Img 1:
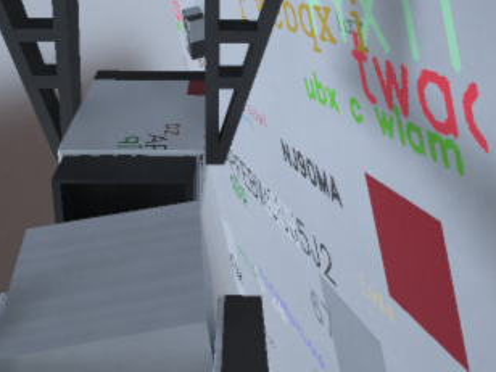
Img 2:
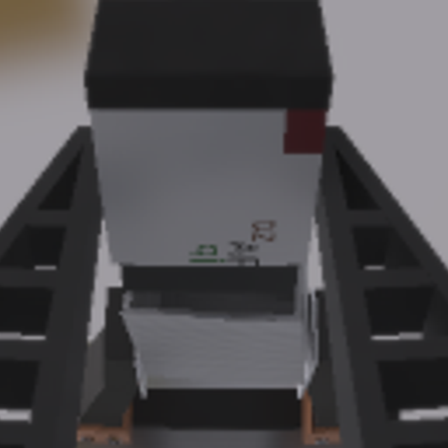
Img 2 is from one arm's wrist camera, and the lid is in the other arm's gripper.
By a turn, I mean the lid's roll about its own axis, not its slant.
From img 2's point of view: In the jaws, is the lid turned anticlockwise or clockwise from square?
Clockwise
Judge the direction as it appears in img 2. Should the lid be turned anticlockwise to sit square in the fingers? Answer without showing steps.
Yes
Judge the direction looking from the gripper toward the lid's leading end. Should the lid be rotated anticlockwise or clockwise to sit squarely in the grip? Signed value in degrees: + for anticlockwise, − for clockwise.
-7
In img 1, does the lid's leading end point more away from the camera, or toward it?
Away
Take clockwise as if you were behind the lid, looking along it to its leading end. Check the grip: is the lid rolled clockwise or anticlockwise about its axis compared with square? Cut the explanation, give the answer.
Anticlockwise
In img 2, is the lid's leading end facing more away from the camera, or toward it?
Toward
